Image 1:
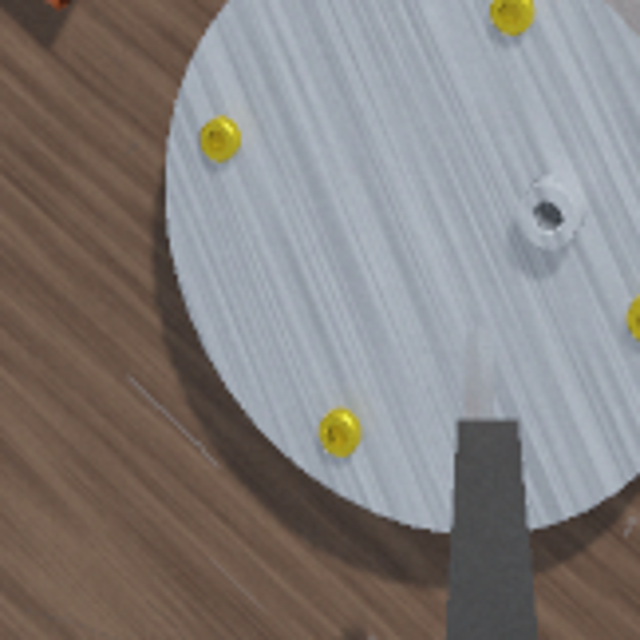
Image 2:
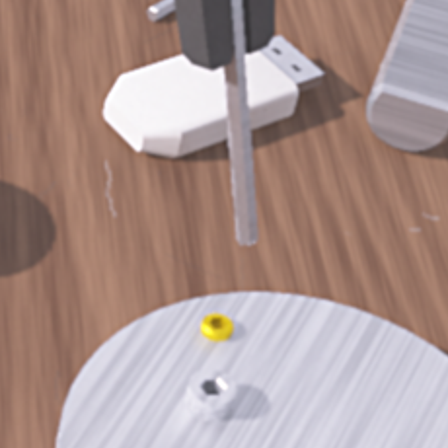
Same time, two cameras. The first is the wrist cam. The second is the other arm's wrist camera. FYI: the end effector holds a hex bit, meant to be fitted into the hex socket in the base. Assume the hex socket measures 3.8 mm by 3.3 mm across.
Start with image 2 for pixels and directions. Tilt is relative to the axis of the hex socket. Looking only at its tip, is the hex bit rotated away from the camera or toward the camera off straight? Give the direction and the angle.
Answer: Toward the camera, 11°

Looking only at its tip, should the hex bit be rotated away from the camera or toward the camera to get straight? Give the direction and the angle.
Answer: Away from the camera, 11°

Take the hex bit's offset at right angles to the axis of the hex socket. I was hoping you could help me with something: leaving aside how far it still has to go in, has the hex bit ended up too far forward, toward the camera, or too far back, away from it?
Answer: back
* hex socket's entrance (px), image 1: (547, 217)
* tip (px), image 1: (479, 340)
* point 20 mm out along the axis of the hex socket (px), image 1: (491, 290)
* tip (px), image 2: (247, 240)
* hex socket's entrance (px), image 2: (212, 386)
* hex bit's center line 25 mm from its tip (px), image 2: (235, 75)
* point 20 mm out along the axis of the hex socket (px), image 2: (238, 295)
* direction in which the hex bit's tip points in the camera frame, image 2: [0.15, 0.81, 0.56]
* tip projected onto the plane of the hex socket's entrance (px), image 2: (210, 377)
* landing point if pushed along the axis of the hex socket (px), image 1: (561, 228)

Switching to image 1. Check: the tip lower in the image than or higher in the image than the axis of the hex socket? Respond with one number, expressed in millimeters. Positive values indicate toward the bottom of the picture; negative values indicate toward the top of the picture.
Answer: 1.0

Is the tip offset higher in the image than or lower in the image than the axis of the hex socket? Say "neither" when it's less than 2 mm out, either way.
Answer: neither
